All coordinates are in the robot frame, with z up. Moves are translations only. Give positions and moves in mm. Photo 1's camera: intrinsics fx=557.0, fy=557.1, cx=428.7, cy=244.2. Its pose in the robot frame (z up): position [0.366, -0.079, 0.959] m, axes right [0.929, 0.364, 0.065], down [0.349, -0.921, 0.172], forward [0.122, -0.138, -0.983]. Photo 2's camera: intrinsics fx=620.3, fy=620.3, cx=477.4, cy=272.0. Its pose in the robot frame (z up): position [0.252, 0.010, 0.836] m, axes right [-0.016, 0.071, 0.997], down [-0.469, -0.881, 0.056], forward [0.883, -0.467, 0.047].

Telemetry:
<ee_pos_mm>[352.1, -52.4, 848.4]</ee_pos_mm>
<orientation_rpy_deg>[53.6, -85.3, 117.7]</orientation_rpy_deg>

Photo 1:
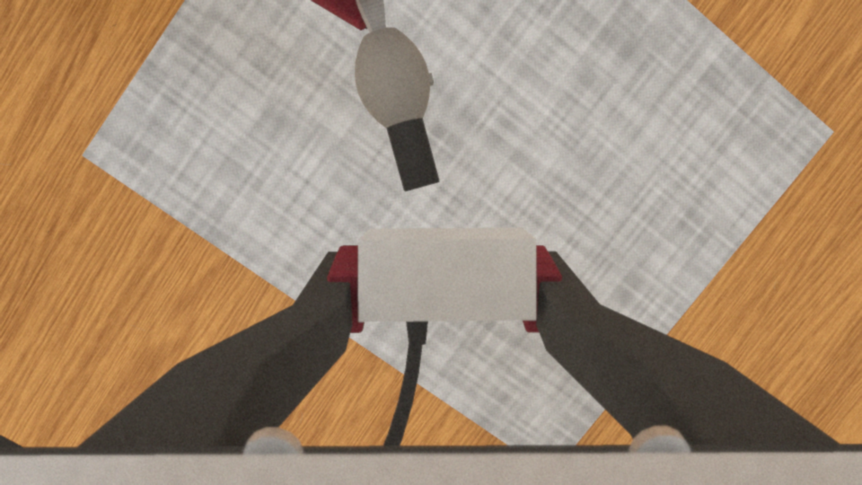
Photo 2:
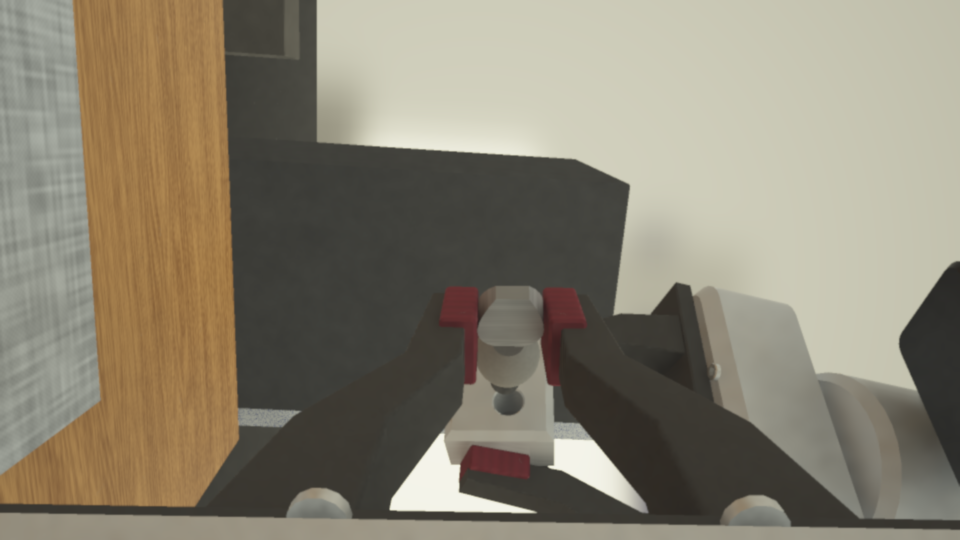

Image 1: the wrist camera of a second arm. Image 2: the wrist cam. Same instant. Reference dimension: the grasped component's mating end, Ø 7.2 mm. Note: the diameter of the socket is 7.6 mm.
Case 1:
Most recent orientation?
[53.6, -85.3, 117.7]
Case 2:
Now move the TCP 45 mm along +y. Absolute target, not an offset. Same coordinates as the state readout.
[352.1, -7.4, 848.4]
